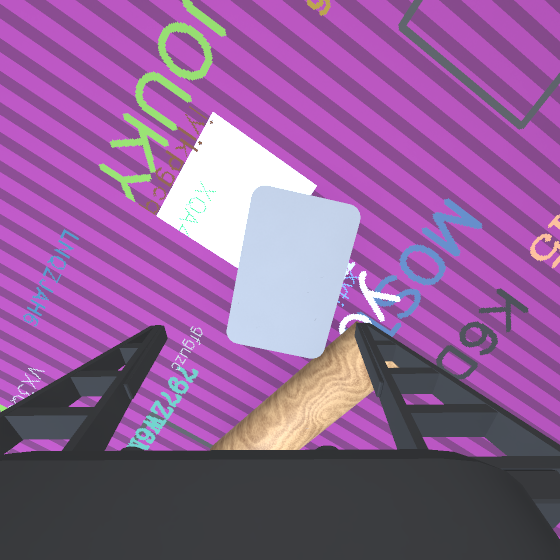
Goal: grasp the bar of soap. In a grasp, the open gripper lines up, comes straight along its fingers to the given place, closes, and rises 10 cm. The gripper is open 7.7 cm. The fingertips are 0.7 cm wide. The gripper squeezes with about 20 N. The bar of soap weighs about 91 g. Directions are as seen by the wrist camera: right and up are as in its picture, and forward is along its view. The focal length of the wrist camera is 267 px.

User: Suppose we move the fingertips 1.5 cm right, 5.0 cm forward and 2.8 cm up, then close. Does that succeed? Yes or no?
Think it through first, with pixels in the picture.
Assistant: Open fingertips: [226, 268] and [356, 266]
Their height above the table: 0.4 cm
Way in: clear.
The fingers overlap it by 2.3 cm from their tips.
Width at the pads: 5.8 cm
Once gripped, the pads press on it about 15° from head-on.
Weight: about 91 g
Center of mass: [289, 273]
The pads can hold that.
Answer: Yes

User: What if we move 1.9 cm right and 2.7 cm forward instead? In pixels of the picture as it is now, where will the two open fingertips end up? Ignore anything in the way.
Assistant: [226, 321] and [378, 319]
